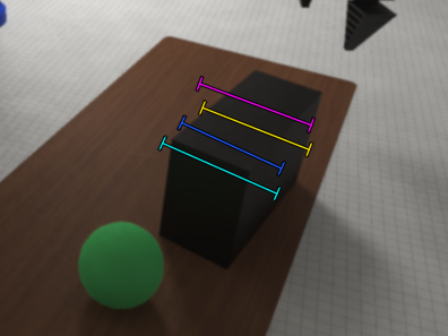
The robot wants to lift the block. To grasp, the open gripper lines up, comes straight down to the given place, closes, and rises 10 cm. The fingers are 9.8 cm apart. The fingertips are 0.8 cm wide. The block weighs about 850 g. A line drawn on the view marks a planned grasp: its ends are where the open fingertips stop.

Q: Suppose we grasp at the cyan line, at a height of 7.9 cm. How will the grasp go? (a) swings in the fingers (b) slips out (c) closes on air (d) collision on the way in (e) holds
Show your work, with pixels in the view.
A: Open fingertips: (162, 143) and (277, 193)
Way in: clear.
The fingers overlap it by 1.8 cm from their tips.
Width at the pads: 6.3 cm
Once gripped, the pads press on it head-on.
Weight: about 850 g
Center of mass: (242, 162), 6.2 cm horizontally from the middle of where it's gripped
That's more twist than the pads can resist.
Answer: a
